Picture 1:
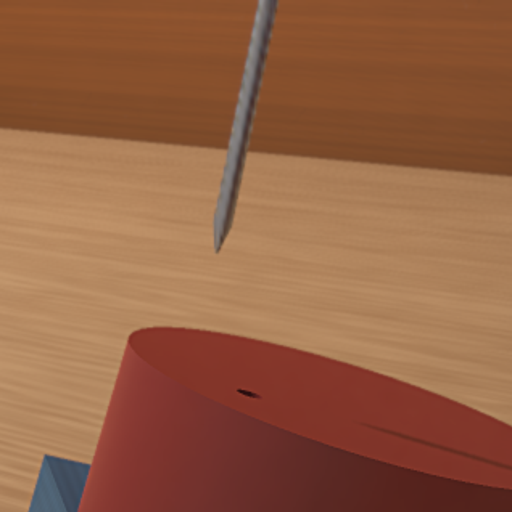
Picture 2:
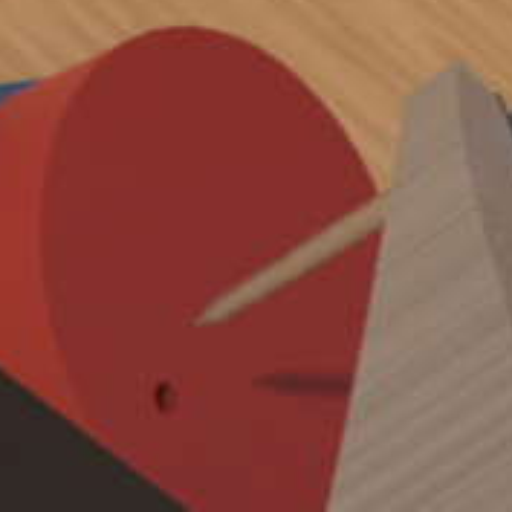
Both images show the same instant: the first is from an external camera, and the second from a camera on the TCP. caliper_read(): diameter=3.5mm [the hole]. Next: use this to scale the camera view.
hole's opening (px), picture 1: (249, 394)
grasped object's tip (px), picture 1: (216, 253)
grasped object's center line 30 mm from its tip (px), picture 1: (263, 27)
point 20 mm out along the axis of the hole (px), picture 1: (295, 246)
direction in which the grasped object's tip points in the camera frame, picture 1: [-0.20, 0.98, 0.03]
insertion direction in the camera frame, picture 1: [-0.28, 0.94, 0.20]
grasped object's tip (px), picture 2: (196, 323)
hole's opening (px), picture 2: (165, 397)
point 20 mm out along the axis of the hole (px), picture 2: (290, 367)
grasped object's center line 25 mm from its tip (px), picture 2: (348, 230)
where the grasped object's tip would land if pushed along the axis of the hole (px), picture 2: (101, 350)
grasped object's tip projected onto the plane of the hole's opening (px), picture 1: (182, 366)
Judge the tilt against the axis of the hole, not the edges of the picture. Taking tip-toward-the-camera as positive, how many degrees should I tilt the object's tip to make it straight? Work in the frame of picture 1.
-9 degrees
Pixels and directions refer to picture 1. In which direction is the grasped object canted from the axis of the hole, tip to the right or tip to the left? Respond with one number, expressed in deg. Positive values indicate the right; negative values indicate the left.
5
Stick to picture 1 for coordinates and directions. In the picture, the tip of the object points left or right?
right
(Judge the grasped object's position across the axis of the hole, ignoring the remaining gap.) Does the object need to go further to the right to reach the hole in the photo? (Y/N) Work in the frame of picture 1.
Y
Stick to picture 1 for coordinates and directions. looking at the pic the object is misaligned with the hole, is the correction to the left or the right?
to the right
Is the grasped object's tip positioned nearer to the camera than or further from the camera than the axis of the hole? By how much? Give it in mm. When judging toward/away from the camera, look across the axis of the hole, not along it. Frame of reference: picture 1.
further, 4.5 mm
